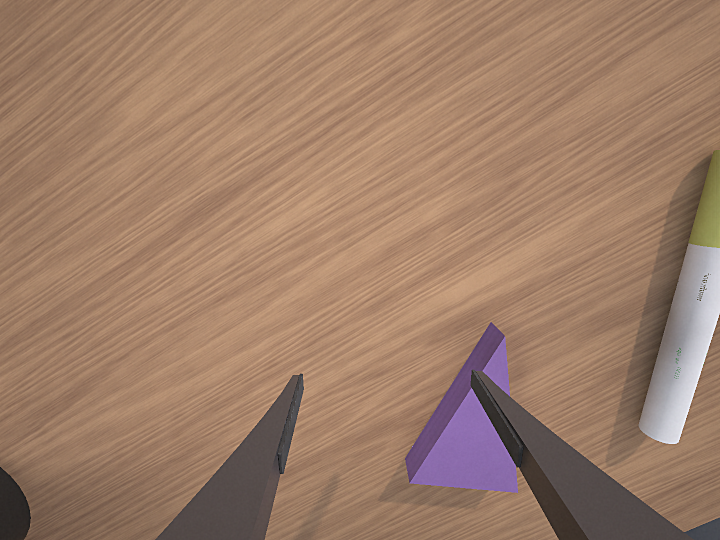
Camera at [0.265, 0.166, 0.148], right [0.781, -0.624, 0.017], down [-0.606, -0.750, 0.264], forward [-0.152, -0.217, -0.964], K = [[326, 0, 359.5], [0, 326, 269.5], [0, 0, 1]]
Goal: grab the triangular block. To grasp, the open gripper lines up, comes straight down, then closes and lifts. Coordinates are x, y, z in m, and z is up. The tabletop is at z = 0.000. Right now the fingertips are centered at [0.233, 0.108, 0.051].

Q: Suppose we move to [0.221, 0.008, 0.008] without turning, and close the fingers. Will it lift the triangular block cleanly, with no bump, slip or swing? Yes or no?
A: No

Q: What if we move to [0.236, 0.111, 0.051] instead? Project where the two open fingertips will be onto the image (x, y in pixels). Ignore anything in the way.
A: [304, 369] and [473, 365]

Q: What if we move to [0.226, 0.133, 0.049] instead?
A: [237, 338] and [408, 334]

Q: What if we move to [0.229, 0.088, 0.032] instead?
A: [335, 391] and [473, 387]
